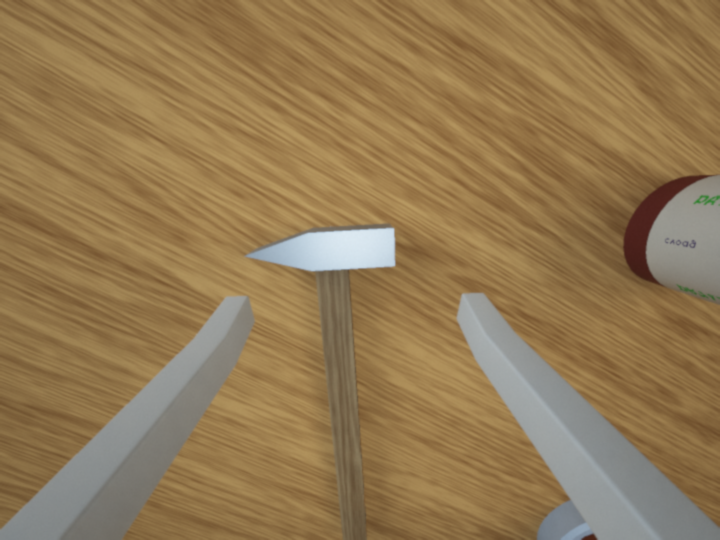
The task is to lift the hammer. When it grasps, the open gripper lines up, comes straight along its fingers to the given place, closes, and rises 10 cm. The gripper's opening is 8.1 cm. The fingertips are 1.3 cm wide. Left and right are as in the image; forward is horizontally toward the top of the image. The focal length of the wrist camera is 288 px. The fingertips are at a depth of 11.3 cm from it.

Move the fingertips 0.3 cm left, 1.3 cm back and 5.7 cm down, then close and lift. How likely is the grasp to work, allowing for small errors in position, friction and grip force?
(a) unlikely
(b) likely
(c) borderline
c

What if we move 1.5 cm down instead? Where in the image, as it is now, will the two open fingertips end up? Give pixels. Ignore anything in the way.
(264, 295) and (448, 293)

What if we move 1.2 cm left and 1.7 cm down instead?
(237, 294) and (419, 292)

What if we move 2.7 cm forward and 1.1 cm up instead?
(232, 247) and (478, 245)

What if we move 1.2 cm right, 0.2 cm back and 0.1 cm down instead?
(282, 313) and (486, 310)

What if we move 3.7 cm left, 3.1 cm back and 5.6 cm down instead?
(227, 319) and (361, 317)

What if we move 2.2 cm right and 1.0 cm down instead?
(311, 299) and (501, 297)

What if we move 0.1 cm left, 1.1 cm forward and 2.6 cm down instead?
(265, 265) and (439, 263)
